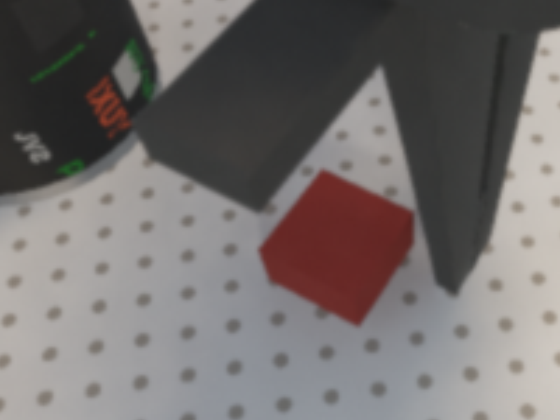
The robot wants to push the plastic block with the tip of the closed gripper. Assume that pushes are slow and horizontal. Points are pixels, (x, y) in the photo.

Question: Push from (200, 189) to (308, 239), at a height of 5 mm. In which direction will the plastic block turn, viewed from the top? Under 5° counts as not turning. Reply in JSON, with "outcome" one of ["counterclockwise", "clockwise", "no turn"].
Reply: {"outcome": "no turn"}
